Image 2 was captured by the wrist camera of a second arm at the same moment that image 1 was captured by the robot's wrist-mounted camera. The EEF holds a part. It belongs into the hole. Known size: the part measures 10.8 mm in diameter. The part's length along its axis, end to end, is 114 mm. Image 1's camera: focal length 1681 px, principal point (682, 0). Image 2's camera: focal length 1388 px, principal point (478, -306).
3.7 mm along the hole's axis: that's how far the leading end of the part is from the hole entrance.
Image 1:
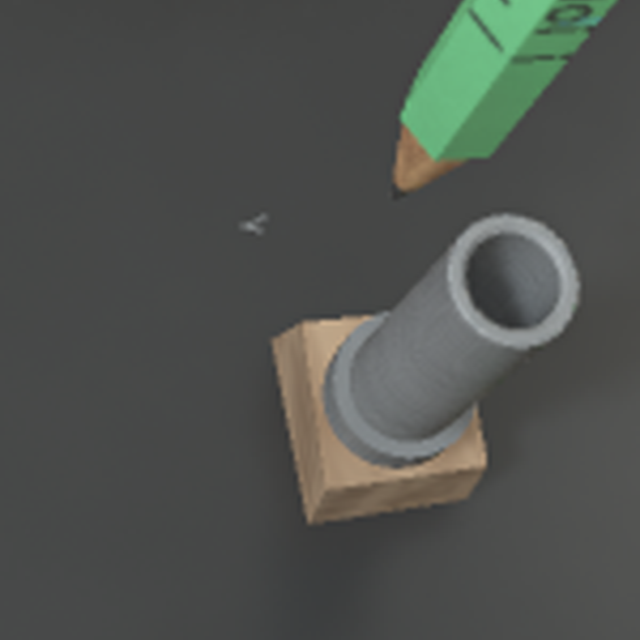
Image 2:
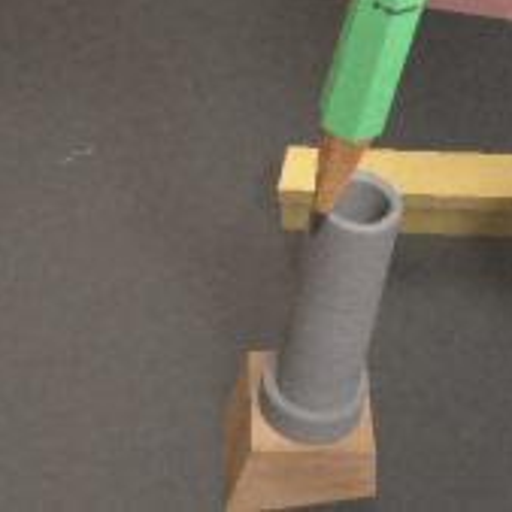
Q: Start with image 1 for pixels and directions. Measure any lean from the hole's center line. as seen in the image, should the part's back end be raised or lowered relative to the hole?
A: it should be raised.
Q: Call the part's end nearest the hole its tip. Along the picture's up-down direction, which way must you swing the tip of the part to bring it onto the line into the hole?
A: Downward
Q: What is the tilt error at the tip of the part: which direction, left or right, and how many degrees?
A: Right, 3°
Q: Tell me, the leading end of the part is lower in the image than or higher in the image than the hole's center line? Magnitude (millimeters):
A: 5.6 mm higher
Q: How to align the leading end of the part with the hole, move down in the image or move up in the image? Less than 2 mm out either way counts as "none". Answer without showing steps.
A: down
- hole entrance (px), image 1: (516, 278)
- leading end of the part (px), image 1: (395, 194)
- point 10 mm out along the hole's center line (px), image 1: (548, 246)
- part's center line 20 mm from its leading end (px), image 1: (443, 128)
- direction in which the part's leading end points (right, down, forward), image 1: [-0.38, 0.42, 0.82]
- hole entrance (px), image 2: (359, 198)
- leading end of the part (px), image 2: (314, 233)
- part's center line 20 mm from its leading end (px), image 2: (344, 138)
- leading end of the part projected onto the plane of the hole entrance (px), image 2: (310, 251)
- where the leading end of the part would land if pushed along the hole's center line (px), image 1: (385, 207)
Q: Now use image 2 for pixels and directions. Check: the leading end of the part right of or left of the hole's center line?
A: left
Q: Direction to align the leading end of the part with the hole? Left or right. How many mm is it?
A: 6.0 mm right
